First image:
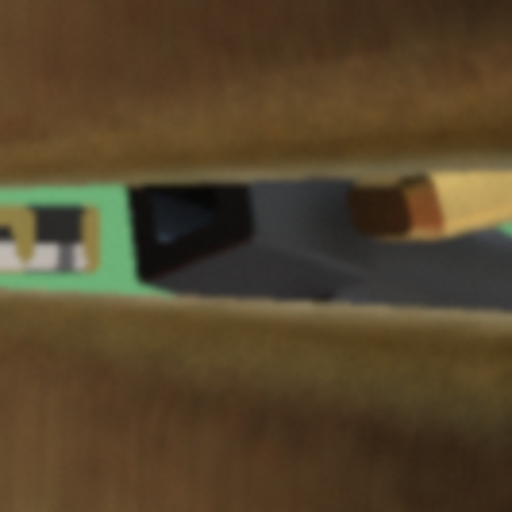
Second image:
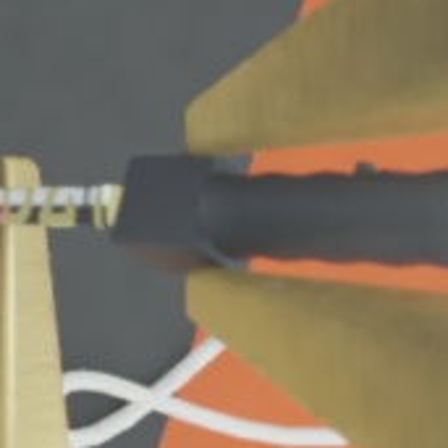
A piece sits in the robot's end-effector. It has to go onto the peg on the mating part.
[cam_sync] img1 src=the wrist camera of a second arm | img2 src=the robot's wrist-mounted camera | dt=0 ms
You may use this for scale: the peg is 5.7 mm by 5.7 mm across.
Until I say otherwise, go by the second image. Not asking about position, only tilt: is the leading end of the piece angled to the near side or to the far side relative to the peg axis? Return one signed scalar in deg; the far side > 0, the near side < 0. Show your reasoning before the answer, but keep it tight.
If it were straight, the piece would be seen about 38° from end-on
It's seen about 52° from end-on
Its rear end leans 52 - 38 = 14° to the far side, so its leading end points to the near side
Answer: -14

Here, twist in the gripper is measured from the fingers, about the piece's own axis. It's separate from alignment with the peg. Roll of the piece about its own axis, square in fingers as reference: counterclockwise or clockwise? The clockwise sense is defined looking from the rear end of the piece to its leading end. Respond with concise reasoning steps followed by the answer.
Across its leading end, its midline runs from (133, 258) to (155, 172)
Square in the fingers, that would run from (144, 261) to (145, 168)
So it's rolled about 22° clockwise
Answer: clockwise

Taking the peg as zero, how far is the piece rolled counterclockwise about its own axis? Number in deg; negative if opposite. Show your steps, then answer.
Across its leading end, its midline runs from (133, 258) to (155, 172)
Matched to the peg, that would run from (144, 261) to (145, 168)
So it's rolled about 22° clockwise
Answer: -22

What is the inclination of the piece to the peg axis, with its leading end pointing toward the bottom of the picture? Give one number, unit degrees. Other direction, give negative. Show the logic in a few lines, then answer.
Leading end at (145, 215)
30 mm back along its center line: (363, 218)
If it were straight, that would be at (320, 217)
The difference has a component of 0.9 px toward the bottom of the picture
At about 9.21 px/mm, that's 0.9 / 9.21 = 0.1 mm
Its rear end leans asin(0.1 / 30) = 0° that way
Answer: 0

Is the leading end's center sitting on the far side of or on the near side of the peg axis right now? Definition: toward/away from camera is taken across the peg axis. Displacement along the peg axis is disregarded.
near side

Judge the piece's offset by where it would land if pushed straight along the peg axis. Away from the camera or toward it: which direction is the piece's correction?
Away from the camera.
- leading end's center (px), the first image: (184, 200)
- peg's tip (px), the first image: (73, 238)
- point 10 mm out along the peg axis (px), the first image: (170, 239)
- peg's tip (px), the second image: (117, 206)
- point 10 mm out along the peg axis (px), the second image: (164, 207)
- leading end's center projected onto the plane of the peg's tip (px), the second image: (97, 214)
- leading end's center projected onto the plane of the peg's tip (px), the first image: (83, 198)

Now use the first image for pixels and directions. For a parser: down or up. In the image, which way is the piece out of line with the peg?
up

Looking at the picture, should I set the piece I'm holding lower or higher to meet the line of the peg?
lower
